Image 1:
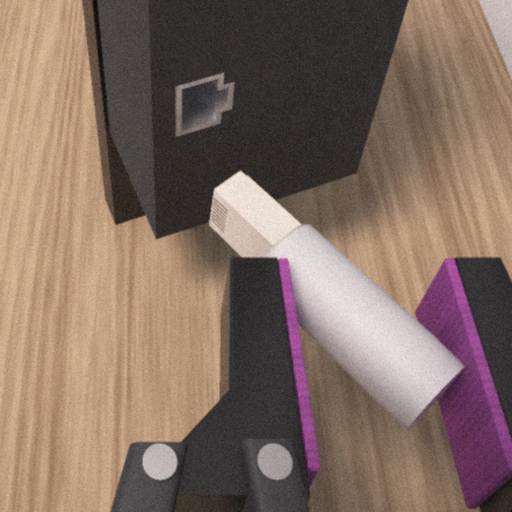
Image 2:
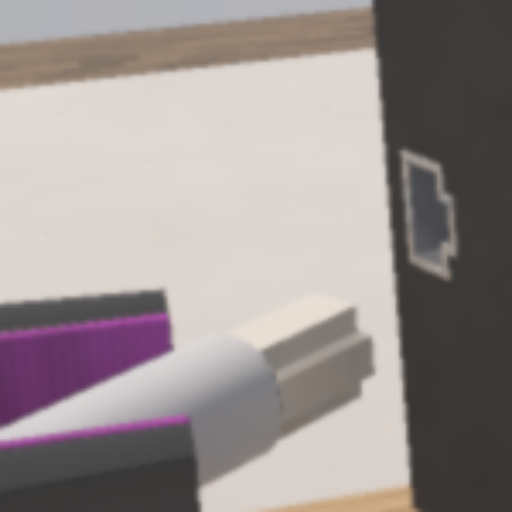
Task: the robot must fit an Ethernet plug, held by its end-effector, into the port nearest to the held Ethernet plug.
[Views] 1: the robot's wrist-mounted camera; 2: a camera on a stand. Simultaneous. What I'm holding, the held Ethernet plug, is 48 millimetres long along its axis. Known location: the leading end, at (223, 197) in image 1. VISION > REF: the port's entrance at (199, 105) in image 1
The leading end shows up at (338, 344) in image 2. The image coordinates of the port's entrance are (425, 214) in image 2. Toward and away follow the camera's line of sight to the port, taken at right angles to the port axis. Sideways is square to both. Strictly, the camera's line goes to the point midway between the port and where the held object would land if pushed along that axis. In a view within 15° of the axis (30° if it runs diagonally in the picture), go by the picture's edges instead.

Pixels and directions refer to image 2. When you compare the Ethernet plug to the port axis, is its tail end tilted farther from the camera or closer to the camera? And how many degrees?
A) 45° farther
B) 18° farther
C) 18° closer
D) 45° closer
C
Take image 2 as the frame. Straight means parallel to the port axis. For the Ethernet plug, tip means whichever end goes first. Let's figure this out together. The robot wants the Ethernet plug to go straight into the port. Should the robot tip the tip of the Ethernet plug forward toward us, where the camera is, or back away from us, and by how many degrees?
Forward toward us, 18 degrees.
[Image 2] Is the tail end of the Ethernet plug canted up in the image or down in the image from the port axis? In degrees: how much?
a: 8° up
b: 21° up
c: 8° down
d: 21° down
c
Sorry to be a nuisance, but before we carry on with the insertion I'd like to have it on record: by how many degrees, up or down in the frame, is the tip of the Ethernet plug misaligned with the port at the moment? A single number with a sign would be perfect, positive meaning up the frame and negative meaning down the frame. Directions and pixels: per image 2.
+8°
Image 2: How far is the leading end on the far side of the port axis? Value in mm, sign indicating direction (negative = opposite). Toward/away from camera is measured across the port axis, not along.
4.6
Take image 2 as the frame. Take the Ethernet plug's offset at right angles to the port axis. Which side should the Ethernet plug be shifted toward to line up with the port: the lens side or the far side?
the lens side
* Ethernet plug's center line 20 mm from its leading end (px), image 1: (303, 273)
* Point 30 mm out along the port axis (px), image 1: (272, 239)
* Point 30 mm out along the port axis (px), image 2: (175, 274)
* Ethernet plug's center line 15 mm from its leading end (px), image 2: (240, 393)
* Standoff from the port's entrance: 12.2 mm
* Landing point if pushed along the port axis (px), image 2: (433, 317)
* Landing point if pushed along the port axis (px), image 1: (198, 148)
